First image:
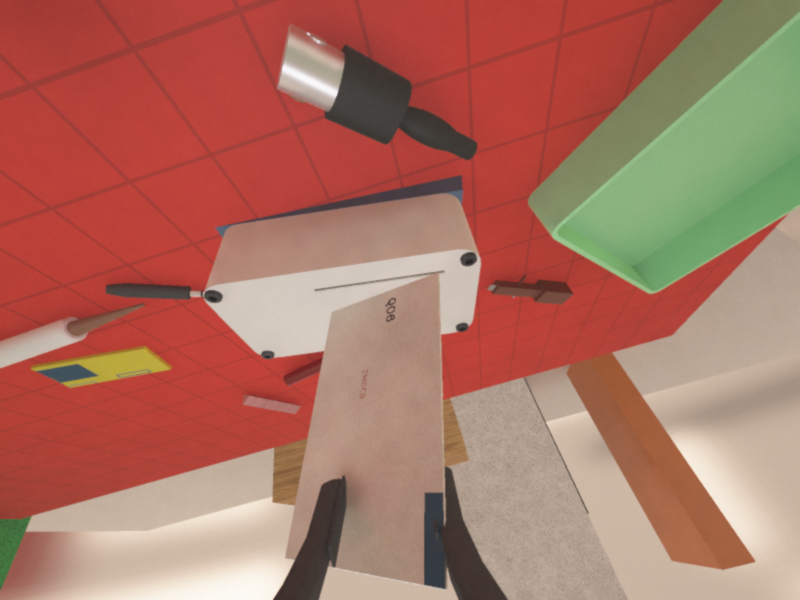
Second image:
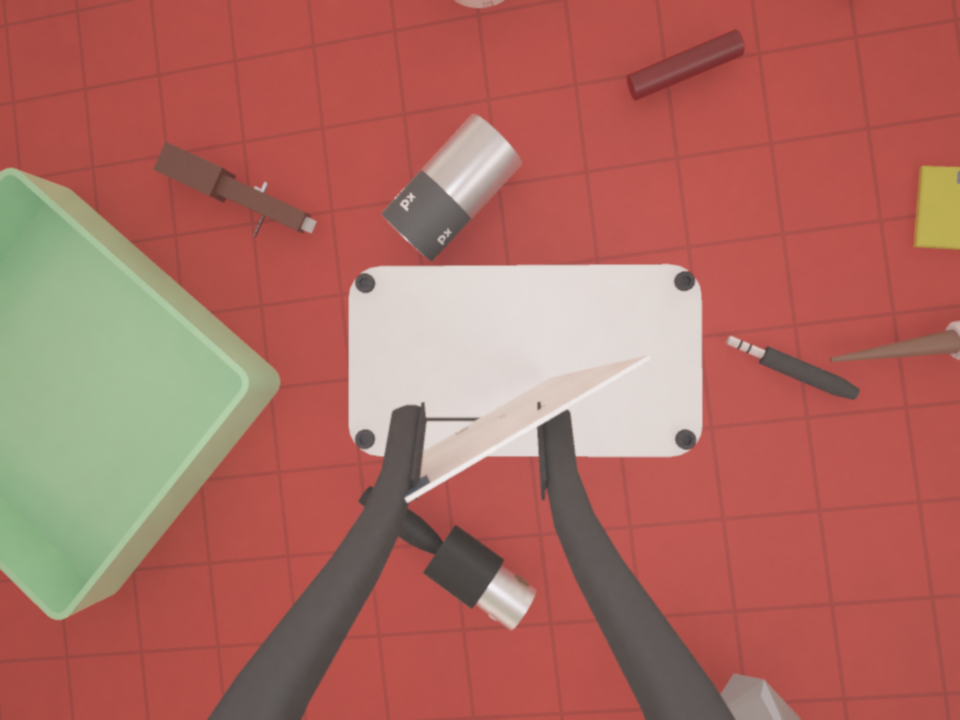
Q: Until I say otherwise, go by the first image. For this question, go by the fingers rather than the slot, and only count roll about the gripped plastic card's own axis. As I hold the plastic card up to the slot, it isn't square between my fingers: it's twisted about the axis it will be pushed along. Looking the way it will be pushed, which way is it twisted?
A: Counterclockwise
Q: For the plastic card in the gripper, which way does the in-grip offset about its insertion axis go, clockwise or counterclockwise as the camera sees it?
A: counterclockwise
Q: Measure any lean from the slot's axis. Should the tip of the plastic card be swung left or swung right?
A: It should be swung left.
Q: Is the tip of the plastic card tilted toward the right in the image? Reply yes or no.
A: yes
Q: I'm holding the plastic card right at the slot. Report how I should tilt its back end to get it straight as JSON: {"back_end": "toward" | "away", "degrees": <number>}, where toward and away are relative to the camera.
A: {"back_end": "toward", "degrees": 5}
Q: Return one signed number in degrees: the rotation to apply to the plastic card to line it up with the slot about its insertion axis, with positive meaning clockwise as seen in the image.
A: 29
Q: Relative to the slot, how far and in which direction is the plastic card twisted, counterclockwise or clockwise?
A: It's twisted 29° counterclockwise.
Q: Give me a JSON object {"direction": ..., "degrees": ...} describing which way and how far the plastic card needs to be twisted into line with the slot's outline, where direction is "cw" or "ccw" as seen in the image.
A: {"direction": "cw", "degrees": 29}
